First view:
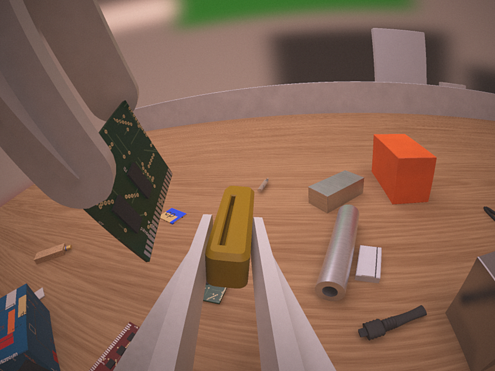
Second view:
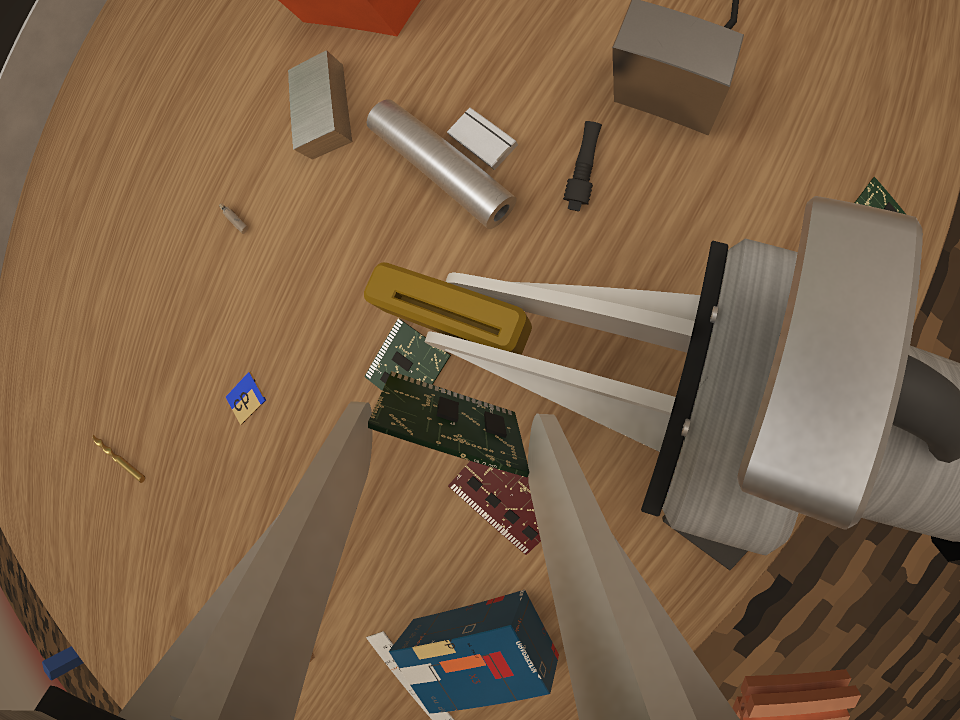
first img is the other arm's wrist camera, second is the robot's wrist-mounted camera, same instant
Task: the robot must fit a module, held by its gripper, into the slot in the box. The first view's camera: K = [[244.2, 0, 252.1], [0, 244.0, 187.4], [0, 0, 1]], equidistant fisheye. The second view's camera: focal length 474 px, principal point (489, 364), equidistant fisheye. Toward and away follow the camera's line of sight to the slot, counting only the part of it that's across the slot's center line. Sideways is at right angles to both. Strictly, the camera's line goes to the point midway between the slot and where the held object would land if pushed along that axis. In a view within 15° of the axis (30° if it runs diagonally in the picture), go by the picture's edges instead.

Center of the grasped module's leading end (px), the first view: (160, 212)
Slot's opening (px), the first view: (228, 215)
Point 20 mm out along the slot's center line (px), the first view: (230, 172)
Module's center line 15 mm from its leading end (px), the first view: (137, 187)
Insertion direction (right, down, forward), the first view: [-0.07, 0.91, 0.41]
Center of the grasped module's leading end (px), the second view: (453, 393)
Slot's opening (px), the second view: (444, 311)
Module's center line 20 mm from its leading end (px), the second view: (451, 420)
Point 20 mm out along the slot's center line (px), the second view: (423, 295)
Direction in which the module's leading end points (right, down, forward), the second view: [-0.05, -0.30, 0.95]
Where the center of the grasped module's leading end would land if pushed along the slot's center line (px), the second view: (460, 396)
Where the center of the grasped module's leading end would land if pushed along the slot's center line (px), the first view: (162, 231)

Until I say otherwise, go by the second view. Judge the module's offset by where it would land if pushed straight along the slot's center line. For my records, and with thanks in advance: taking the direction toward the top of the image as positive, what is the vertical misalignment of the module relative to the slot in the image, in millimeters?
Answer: -21.8 mm

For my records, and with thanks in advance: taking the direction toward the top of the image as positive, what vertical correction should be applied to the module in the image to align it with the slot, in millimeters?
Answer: +21.8 mm

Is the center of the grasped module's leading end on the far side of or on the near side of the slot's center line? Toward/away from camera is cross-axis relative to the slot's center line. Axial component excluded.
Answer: Near side

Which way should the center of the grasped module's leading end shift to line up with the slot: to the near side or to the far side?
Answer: Far side

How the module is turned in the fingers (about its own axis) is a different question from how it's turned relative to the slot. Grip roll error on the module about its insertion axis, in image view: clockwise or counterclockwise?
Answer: clockwise

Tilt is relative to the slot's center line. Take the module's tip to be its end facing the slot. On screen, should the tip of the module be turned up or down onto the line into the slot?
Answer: down

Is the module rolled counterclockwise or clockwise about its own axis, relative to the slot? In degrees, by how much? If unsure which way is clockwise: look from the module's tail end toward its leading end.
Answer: 0 degrees

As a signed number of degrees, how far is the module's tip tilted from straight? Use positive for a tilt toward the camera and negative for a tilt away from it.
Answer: -27°

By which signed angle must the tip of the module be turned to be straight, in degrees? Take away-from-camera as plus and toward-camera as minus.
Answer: -27°

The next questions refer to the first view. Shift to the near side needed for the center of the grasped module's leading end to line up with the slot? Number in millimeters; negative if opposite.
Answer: -10.4

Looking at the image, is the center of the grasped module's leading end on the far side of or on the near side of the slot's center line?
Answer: Near side

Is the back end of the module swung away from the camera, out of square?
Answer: No

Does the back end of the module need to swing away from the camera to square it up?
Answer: Yes
